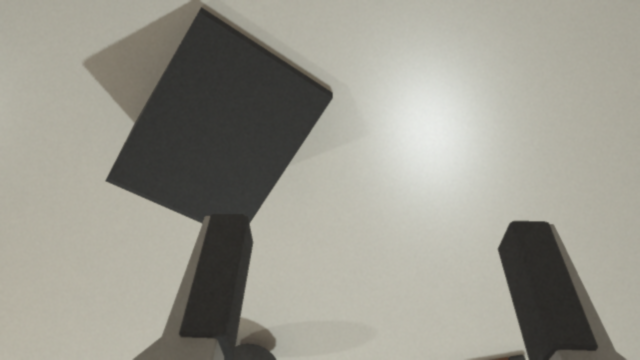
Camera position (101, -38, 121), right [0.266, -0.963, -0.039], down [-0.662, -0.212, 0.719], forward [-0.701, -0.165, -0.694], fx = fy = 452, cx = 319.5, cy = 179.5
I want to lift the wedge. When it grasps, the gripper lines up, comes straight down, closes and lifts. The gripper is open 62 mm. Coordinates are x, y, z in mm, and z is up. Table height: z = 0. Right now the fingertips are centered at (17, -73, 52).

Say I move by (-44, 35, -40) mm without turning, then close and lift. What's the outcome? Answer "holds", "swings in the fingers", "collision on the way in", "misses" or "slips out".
slips out
